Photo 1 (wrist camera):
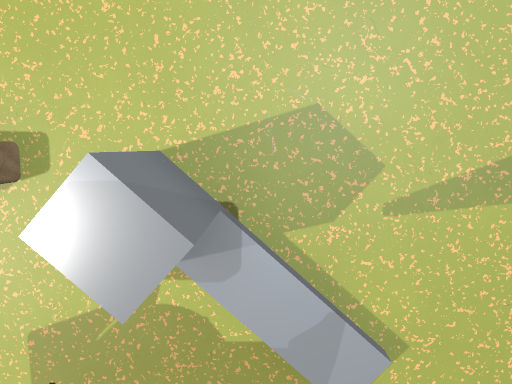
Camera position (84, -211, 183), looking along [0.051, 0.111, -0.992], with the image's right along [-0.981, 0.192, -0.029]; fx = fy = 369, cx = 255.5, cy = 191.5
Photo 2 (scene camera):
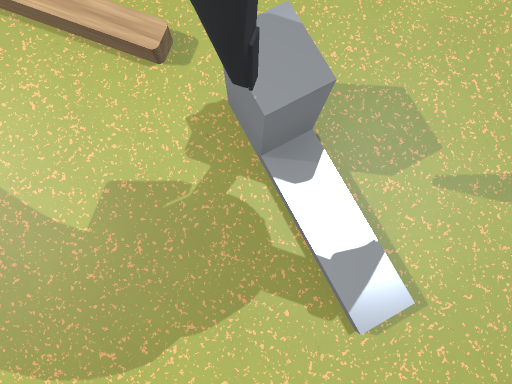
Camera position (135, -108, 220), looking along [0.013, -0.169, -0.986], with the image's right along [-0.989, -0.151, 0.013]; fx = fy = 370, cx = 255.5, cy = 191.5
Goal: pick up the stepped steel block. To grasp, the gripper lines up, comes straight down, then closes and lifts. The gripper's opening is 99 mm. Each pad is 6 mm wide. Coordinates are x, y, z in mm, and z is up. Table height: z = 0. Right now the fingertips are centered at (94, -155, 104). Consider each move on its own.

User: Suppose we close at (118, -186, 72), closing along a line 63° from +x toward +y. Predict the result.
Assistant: It slips out as the fingers close.

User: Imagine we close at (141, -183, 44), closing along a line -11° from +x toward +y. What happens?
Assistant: It slips out as the fingers close.
